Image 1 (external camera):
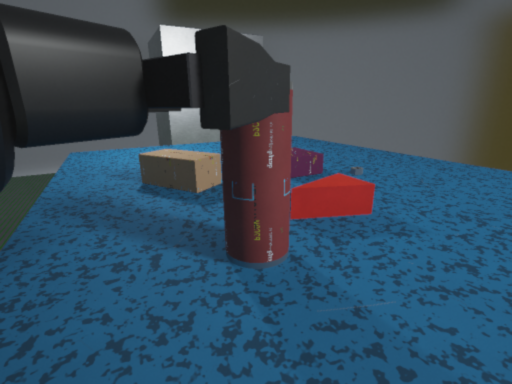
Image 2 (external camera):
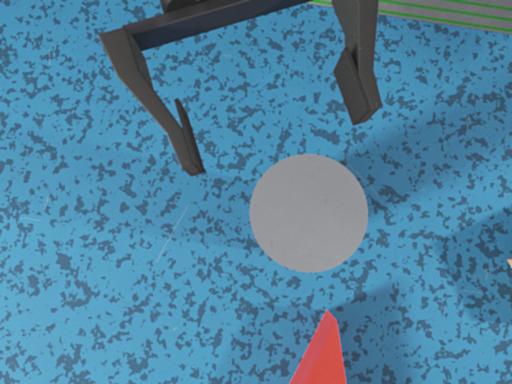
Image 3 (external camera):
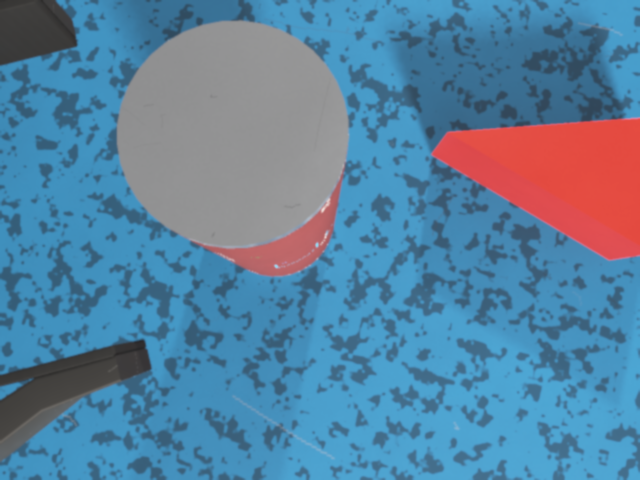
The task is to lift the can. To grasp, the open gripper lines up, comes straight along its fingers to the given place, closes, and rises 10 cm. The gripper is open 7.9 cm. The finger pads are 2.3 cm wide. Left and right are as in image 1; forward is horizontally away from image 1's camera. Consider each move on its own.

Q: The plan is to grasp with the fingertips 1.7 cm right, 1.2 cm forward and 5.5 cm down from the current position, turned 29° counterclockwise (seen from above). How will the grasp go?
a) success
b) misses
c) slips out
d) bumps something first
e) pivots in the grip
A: c

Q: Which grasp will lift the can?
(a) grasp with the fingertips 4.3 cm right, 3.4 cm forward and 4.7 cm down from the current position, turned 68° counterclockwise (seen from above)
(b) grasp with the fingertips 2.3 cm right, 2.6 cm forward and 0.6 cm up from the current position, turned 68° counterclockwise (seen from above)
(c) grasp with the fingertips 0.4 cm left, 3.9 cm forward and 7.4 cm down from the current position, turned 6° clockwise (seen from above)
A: (b)

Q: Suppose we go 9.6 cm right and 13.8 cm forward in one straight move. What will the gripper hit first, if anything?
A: The can

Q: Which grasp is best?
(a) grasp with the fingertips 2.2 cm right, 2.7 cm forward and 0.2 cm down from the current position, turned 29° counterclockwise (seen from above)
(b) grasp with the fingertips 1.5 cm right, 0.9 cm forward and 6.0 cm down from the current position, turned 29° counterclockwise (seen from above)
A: (a)

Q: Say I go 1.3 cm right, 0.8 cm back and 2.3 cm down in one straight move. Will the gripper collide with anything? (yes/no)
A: no

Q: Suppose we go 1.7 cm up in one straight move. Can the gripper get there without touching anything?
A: Yes.
